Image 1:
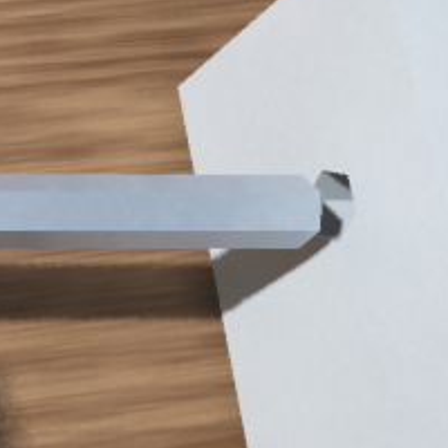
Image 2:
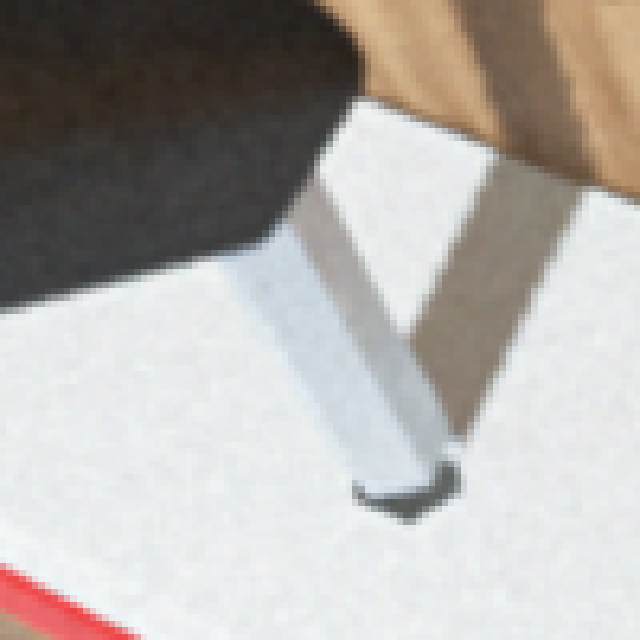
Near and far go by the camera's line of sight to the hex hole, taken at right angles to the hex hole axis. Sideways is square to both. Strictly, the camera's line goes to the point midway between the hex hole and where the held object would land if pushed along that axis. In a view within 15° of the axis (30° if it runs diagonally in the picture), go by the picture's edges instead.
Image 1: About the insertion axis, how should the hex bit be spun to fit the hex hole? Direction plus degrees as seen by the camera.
CCW 21.4°
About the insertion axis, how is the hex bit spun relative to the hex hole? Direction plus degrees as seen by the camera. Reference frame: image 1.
CW 21.4°
